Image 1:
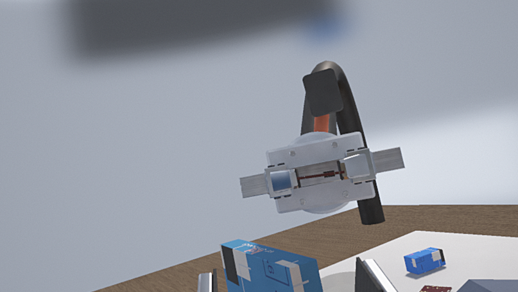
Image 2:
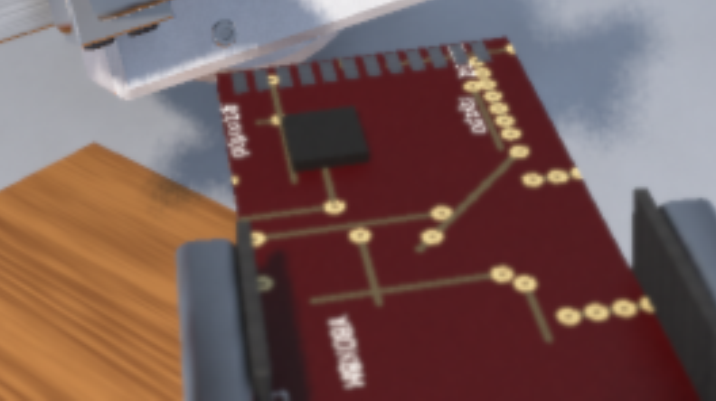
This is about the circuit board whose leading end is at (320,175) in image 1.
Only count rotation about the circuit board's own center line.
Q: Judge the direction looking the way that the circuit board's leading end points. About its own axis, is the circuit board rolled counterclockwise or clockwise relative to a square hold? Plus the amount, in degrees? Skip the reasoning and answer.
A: Counterclockwise, 3°

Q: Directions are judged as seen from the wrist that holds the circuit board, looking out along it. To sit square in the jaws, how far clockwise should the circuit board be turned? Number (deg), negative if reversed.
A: 3
